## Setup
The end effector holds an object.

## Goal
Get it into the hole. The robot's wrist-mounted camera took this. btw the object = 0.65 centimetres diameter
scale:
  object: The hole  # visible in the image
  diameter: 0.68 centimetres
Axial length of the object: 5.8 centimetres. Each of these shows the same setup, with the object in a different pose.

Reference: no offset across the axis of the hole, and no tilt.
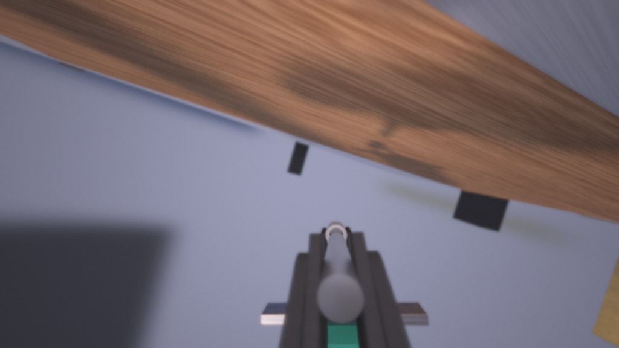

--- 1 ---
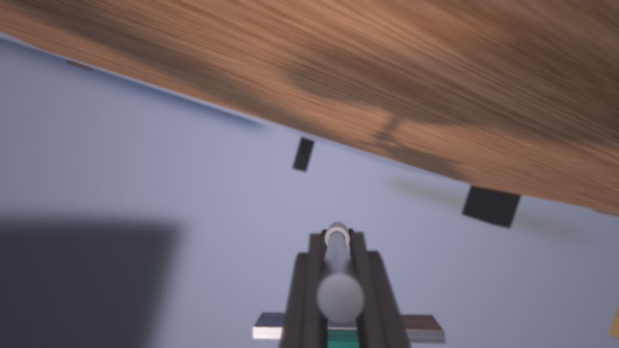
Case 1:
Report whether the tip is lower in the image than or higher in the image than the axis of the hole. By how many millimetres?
0 mm
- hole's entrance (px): (337, 238)
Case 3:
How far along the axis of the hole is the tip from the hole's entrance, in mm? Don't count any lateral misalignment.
Unclear when looking along the axis: about 4 to 15 mm. A look from the side would help.

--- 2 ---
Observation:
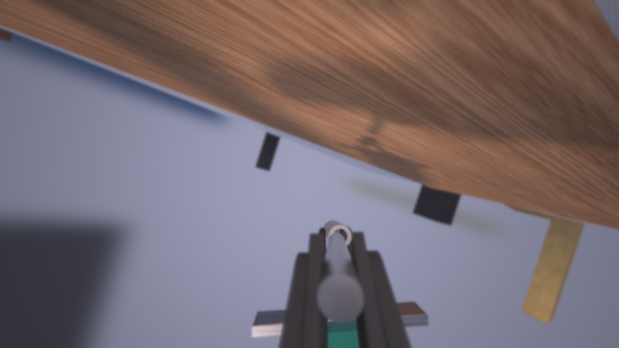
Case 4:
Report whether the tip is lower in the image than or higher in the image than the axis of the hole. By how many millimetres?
0 mm
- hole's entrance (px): (340, 236)
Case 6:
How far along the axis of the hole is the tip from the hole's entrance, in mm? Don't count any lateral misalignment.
Unclear when looking along the axis: about 10 to 22 mm. A look from the side would help.

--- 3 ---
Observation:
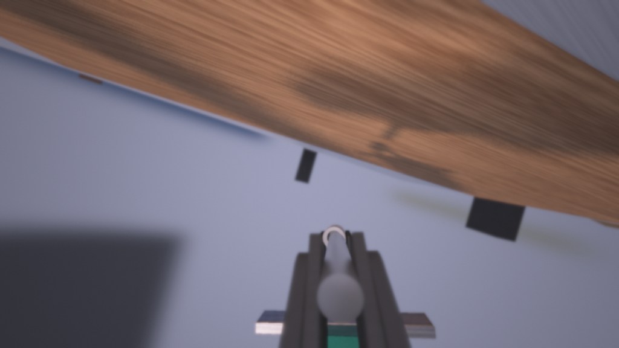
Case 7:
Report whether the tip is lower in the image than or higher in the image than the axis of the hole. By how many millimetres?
0 mm
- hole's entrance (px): (334, 237)
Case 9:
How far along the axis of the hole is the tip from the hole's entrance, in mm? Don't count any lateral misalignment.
Unclear when looking along the axis: about 13 to 25 mm. A look from the side would help.

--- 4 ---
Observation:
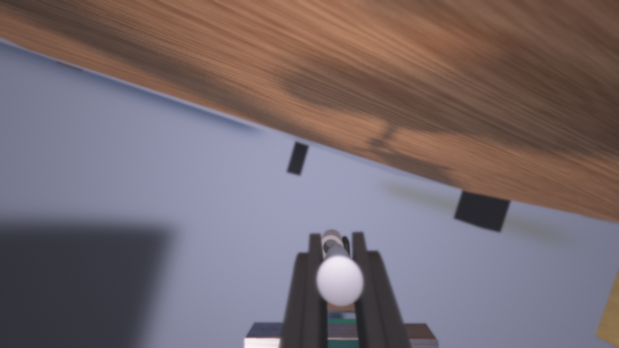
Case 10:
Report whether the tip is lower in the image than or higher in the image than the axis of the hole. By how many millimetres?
1 mm lower
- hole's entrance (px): (331, 247)
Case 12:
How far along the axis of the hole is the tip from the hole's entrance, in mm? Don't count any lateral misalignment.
Unclear when looking along the axis: about 3 to 14 mm. A look from the side would help.

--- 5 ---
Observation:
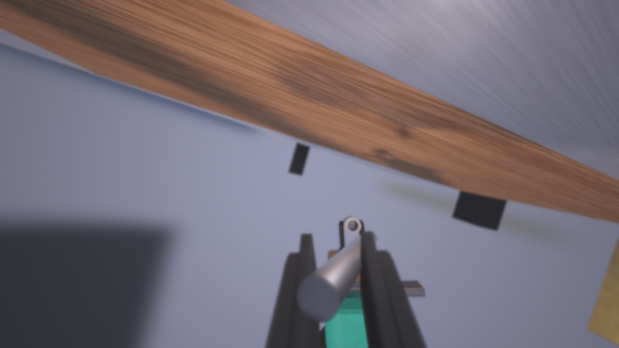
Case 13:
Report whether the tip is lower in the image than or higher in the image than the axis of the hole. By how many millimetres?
1 mm lower
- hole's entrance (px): (352, 225)
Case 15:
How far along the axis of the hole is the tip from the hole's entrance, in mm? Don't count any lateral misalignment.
Unclear when looking along the axis: about 51 to 67 mm. A look from the side would help.
